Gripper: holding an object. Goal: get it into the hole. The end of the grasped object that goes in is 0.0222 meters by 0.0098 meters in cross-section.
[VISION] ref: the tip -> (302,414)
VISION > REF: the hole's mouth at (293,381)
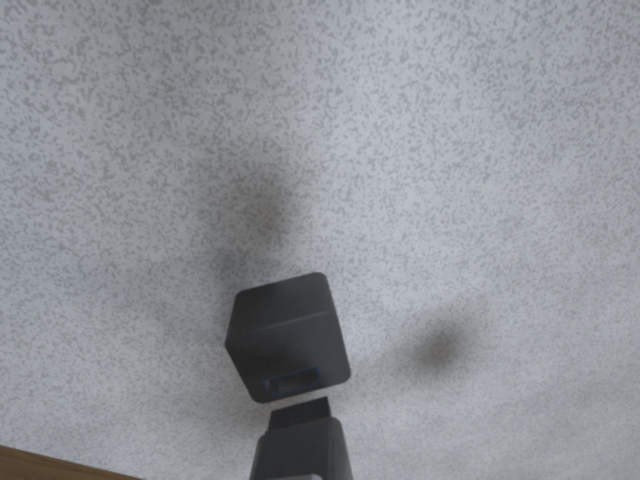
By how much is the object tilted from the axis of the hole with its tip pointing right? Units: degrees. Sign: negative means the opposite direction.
4
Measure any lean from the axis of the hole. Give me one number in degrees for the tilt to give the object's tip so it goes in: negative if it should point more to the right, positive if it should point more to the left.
+4°
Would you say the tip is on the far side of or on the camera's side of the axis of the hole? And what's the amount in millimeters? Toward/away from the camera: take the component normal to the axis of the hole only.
0.8 mm to the camera's side
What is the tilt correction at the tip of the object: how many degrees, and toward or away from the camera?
23° toward the camera
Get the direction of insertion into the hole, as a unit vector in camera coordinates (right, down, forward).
[-0.13, -0.44, 0.89]
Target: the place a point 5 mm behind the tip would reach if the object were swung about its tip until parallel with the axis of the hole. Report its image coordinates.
(303,427)
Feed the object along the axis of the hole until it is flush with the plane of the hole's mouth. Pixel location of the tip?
(299,379)
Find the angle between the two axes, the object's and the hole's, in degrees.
23
